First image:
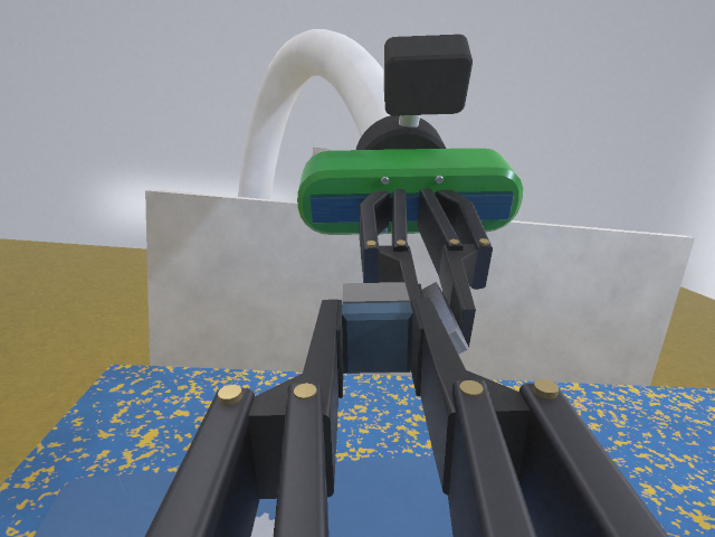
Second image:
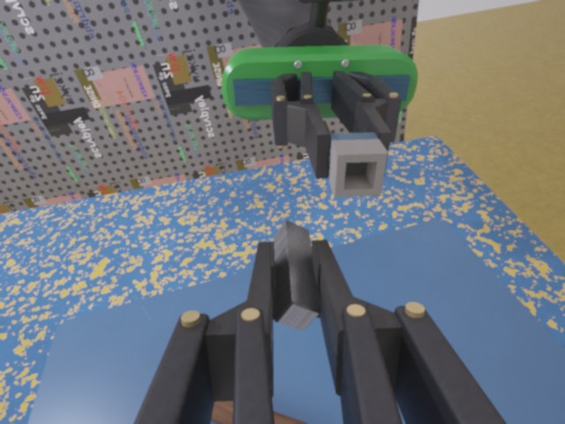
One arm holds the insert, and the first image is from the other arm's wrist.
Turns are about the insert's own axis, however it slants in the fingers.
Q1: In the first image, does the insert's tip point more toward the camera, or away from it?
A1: toward
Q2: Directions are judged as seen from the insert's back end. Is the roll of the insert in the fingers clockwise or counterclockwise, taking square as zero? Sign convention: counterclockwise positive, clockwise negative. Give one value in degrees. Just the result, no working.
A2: -30
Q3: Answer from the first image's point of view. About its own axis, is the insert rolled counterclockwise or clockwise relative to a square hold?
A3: counterclockwise
